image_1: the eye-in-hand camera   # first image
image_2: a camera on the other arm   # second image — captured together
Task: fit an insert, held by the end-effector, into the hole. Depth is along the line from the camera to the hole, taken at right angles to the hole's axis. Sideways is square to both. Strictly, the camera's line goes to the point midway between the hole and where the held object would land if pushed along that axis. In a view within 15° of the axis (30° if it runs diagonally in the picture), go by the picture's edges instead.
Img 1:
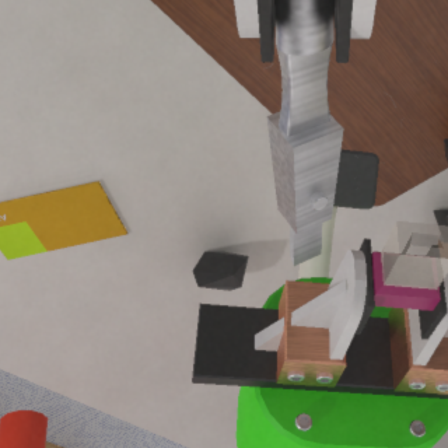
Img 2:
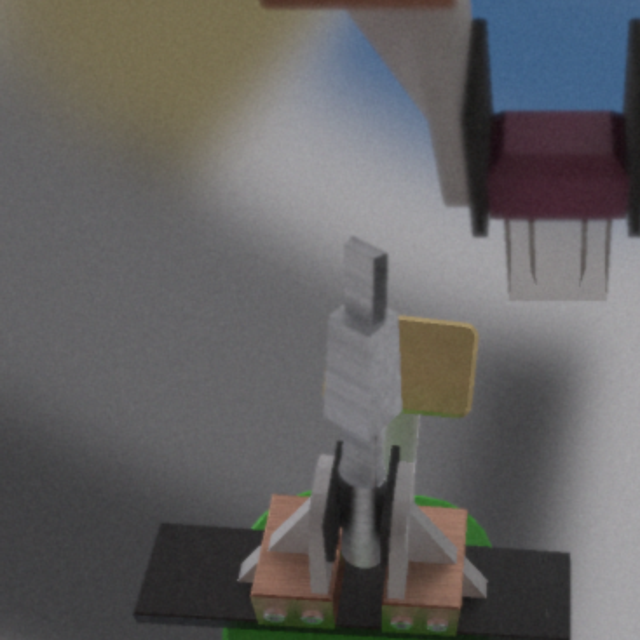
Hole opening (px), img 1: (426, 240)
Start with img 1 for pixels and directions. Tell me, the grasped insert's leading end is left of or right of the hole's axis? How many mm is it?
23 mm left
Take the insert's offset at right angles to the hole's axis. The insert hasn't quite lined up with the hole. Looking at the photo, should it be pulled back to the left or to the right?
It should be pulled back to the right.
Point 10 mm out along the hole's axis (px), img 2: (558, 323)
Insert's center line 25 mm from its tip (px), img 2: (363, 366)
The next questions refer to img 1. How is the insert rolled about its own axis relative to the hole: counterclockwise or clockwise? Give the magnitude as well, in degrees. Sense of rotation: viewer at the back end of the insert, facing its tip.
30° counterclockwise
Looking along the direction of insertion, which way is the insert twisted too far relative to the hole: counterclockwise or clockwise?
counterclockwise
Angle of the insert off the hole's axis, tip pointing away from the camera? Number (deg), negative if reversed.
-3
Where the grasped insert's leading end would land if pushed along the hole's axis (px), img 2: (360, 231)
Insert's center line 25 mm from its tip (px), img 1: (304, 171)
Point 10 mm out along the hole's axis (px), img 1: (440, 215)
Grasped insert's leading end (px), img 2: (364, 247)
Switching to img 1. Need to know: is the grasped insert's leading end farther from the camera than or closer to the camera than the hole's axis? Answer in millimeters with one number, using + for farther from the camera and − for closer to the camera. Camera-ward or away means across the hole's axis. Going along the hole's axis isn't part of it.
-20
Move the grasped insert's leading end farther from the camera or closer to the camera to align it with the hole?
Farther
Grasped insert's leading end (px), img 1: (304, 256)
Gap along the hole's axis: 3 mm
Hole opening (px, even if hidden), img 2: (558, 277)
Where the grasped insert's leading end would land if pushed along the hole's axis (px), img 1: (301, 264)
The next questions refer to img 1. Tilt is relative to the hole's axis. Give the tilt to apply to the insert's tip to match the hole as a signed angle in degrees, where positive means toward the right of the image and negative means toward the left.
-12°
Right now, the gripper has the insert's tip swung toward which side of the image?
Right
